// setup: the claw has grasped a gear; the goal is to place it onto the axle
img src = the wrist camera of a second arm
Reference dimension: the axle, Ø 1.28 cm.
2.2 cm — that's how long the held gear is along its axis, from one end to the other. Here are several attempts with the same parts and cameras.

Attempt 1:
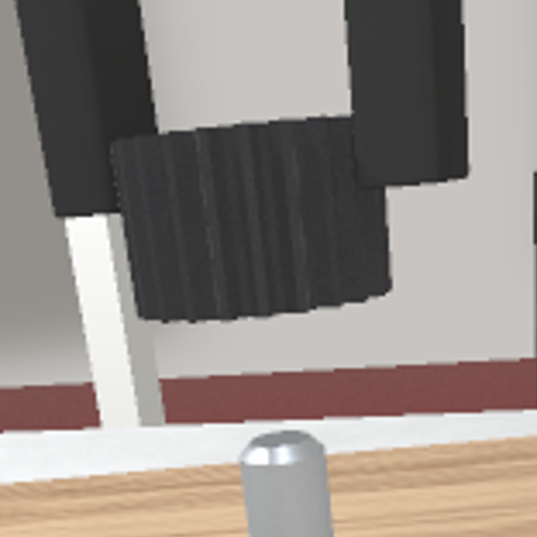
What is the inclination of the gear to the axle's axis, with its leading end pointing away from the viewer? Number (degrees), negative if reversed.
0
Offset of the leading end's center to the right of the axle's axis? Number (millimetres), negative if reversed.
0.0
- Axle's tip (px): [280, 438]
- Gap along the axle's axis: 19.9 mm

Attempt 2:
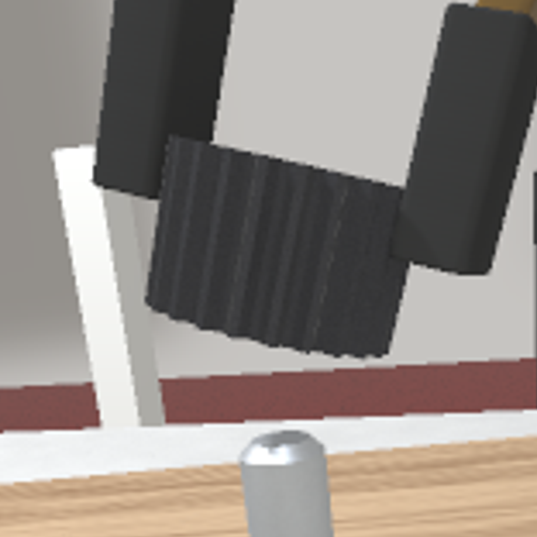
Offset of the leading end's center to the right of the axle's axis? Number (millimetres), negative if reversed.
0.1
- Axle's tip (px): [280, 438]
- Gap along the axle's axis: 16.1 mm

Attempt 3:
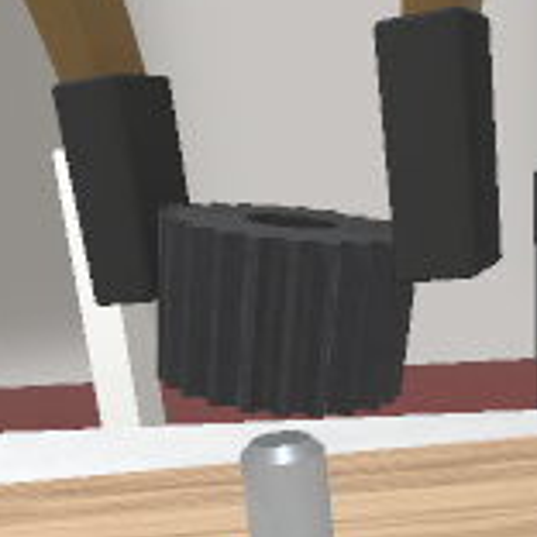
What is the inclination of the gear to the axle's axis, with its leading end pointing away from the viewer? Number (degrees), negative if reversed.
5
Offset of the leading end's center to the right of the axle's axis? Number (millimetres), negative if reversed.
0.8
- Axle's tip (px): [280, 438]
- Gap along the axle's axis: 8.5 mm

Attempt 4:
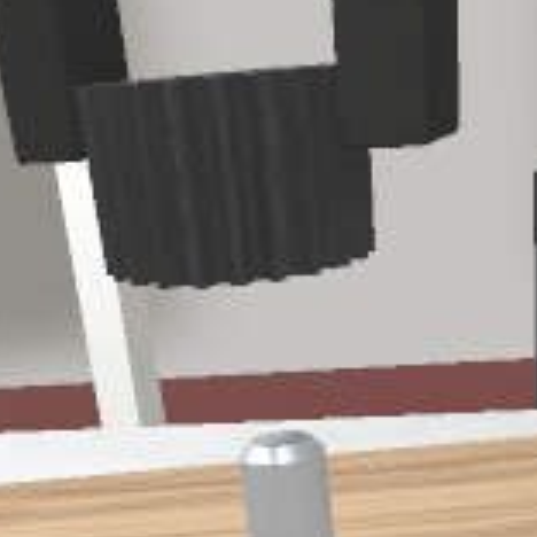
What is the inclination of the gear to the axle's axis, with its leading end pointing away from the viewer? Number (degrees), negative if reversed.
6
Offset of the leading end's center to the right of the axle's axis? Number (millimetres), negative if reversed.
-2.5
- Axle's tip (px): [280, 438]
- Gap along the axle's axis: 26.4 mm

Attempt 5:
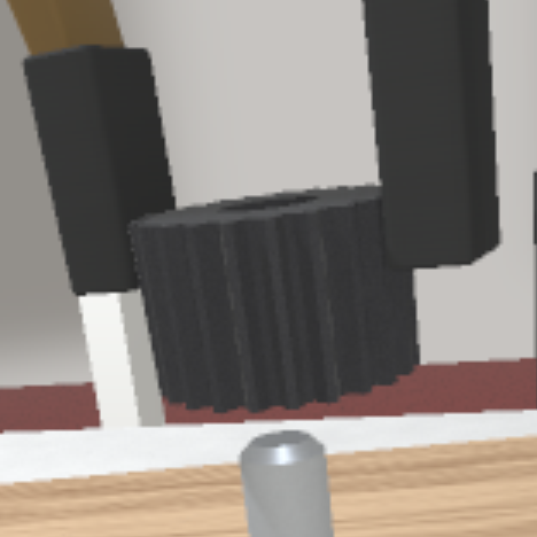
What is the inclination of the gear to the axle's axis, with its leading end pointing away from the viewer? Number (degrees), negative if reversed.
3
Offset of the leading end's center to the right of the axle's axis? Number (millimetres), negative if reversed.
2.3
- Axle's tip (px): [280, 438]
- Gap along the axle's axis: 10.8 mm

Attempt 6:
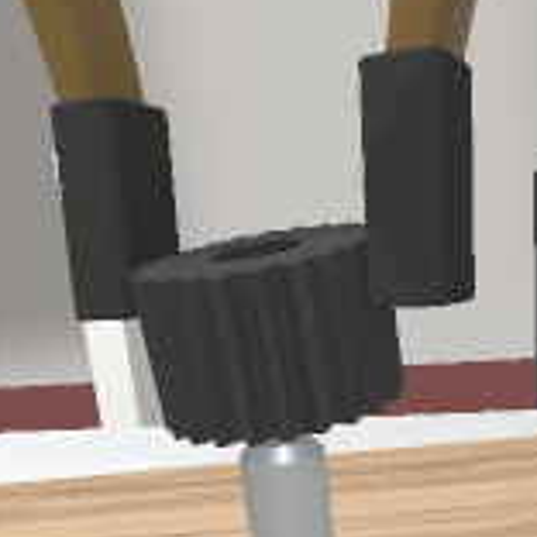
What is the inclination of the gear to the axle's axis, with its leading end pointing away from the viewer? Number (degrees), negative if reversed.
4
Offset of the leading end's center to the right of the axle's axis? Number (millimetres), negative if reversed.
1.2
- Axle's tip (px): [280, 438]
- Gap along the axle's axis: 4.9 mm

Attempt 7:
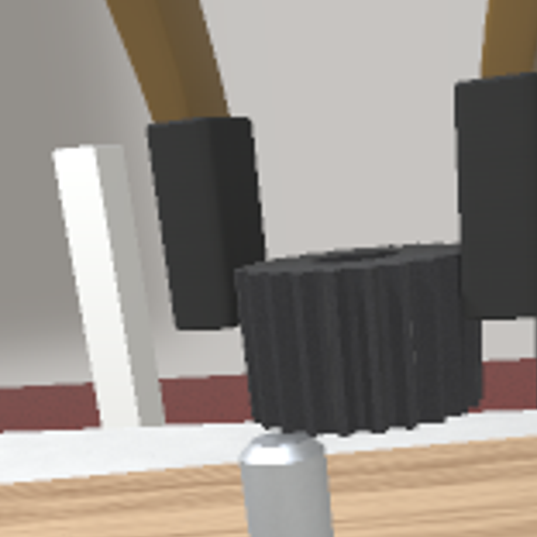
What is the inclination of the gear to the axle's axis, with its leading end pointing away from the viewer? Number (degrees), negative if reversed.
0
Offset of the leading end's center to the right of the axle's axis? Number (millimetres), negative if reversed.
13.4
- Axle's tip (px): [280, 438]
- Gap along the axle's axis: 1.8 mm

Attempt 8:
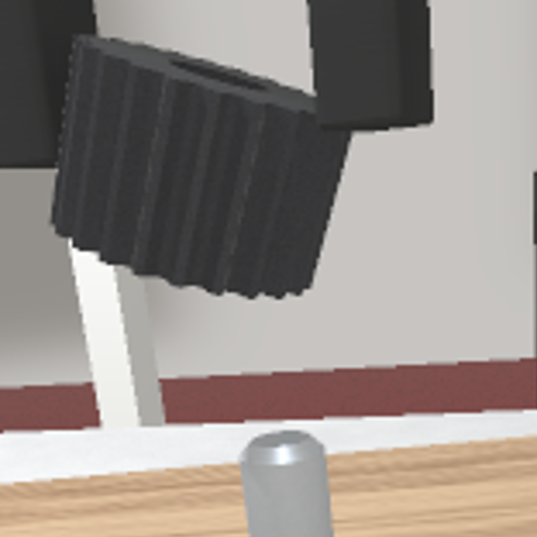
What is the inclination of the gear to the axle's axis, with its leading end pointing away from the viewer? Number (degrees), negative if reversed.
11
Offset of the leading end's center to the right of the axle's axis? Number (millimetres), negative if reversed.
-10.0
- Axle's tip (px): [280, 438]
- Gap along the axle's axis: 27.9 mm
